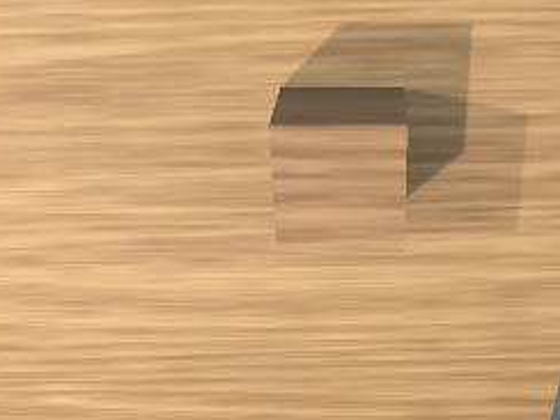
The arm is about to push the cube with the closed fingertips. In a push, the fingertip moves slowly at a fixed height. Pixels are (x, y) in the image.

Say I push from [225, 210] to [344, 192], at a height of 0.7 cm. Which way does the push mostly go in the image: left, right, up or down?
right

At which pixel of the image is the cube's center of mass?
[341, 167]

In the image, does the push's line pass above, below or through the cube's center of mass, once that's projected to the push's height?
Below it

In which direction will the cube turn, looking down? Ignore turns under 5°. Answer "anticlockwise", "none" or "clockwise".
anticlockwise
